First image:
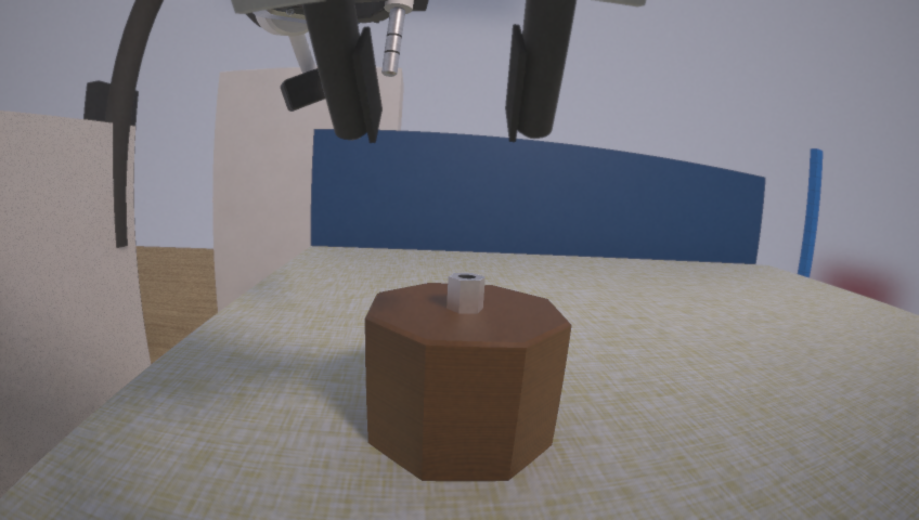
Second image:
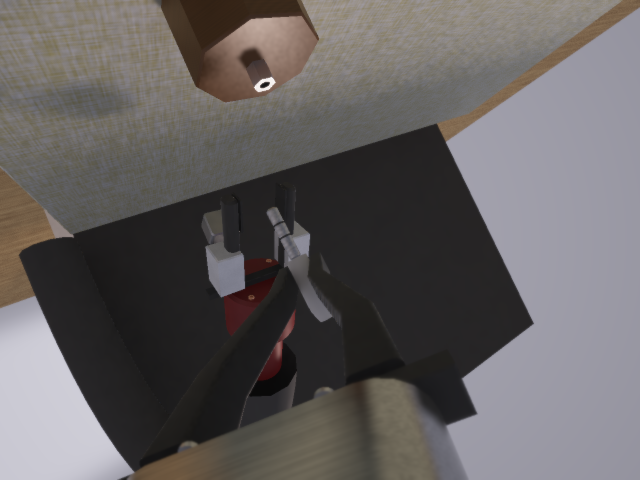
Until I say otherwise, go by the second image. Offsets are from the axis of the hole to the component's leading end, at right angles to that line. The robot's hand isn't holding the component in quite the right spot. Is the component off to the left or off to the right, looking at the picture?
It's off to the left.
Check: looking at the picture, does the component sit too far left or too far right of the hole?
Too far left
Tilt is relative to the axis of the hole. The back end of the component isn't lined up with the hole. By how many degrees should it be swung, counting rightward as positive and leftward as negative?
-3.0°
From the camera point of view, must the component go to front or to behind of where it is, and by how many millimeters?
To behind, 25.5 mm
